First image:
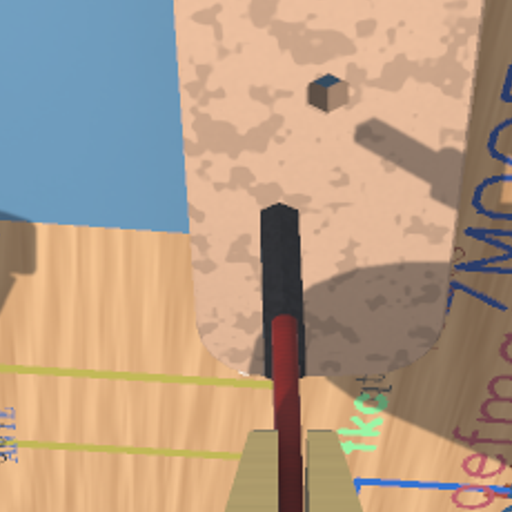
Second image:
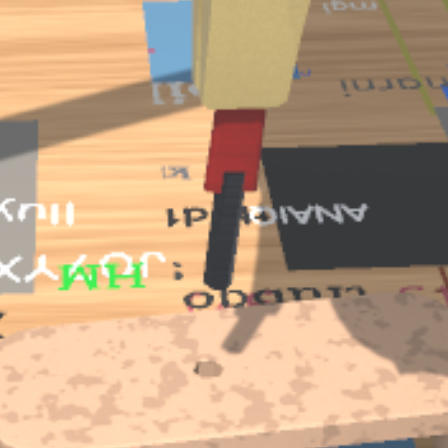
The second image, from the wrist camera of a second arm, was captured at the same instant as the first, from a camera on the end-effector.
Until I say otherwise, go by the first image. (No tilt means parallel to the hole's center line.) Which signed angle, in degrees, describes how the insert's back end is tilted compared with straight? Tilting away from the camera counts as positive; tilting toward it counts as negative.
+5.4°
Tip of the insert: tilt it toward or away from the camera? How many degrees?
Away, 5.4°
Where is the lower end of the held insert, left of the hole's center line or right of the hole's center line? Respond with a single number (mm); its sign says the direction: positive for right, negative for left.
-5
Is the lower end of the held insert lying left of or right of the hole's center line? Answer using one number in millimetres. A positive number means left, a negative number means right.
+5
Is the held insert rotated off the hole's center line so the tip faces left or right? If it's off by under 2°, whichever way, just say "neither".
neither
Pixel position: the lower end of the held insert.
(279,217)
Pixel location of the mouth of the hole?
(328,95)
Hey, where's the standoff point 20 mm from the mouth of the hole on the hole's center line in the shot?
(336,227)
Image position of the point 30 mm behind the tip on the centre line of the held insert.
(289,489)
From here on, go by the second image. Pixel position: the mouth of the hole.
(208,368)
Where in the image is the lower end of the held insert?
(217,283)
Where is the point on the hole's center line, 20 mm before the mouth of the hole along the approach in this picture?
(211,254)
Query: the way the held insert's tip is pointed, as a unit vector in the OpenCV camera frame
[-0.07, 0.84, 0.54]
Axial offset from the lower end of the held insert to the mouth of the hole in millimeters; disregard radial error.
19 mm
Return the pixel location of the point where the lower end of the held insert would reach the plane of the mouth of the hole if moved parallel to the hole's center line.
(214,390)
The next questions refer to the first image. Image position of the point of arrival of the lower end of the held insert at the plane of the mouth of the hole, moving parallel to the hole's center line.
(276,94)
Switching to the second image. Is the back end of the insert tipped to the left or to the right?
right
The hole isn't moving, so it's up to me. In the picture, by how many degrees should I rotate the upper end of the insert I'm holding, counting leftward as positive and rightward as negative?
5.1°
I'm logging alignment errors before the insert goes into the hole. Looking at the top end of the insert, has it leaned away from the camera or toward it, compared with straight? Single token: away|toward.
away
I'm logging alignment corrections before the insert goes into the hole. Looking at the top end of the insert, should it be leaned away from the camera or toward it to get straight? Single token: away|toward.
toward
